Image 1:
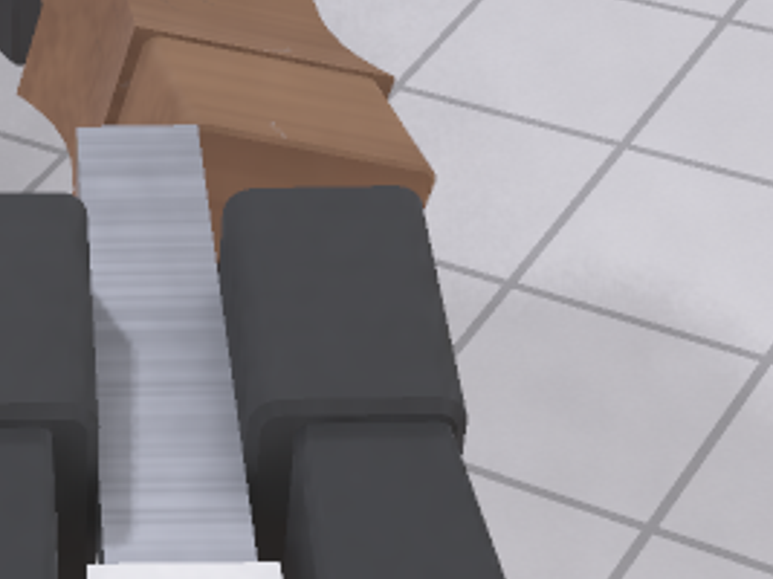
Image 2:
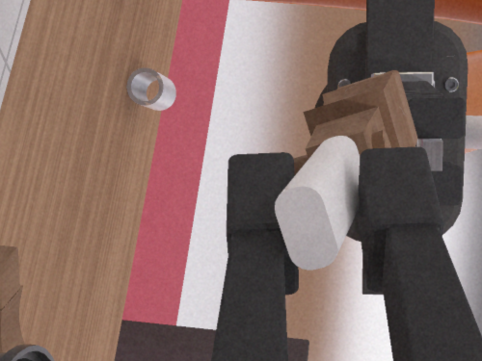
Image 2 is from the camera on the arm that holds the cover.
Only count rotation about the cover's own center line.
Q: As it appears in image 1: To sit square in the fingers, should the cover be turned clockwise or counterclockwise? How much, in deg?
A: counterclockwise, 17°
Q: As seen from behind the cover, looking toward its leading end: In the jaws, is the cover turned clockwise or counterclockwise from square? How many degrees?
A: counterclockwise, 17°
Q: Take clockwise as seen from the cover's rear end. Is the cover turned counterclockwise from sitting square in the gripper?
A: yes
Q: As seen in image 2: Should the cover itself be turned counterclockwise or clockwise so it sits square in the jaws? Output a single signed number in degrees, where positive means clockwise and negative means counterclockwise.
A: 17
